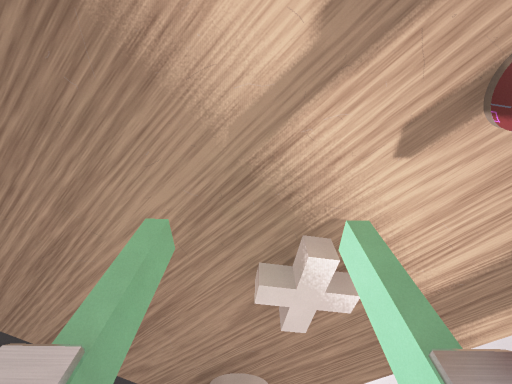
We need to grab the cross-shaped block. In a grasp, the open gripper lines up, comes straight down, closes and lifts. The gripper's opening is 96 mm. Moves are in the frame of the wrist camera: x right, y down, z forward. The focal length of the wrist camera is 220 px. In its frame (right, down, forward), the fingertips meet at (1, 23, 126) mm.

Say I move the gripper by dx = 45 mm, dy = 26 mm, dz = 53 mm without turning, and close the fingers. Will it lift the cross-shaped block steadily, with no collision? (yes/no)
yes

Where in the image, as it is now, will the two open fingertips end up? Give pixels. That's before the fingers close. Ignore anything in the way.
(252, 252) and (371, 253)

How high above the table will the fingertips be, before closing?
13 mm

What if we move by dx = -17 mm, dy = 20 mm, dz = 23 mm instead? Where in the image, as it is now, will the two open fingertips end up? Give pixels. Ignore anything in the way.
(161, 255) and (302, 256)

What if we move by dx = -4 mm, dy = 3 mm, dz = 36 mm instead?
(185, 228) and (316, 229)
